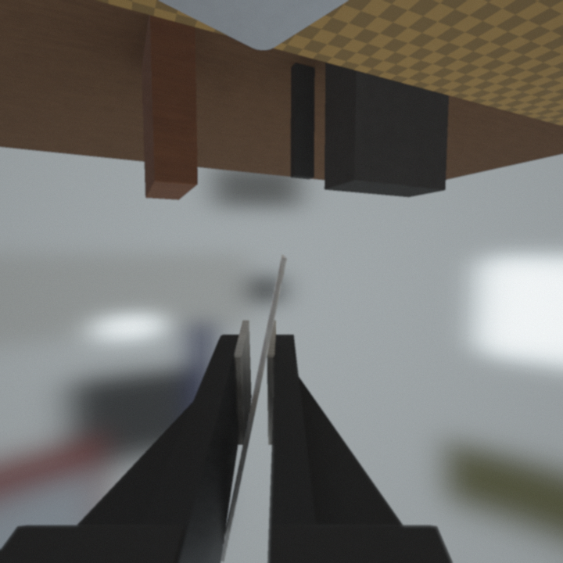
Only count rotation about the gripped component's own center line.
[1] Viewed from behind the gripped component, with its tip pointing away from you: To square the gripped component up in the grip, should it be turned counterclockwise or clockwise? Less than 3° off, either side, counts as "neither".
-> counterclockwise

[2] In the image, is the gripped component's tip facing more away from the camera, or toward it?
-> away

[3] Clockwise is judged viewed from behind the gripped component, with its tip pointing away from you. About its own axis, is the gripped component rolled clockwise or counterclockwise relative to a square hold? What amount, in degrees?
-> clockwise, 12°
